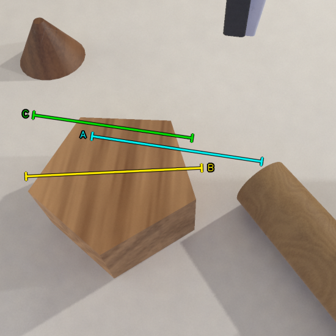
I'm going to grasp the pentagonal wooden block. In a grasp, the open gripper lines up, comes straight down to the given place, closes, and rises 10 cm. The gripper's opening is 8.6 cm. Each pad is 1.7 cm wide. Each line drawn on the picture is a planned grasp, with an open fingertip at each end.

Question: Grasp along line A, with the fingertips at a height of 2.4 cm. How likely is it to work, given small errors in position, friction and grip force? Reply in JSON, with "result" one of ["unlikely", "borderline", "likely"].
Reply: {"result": "unlikely"}
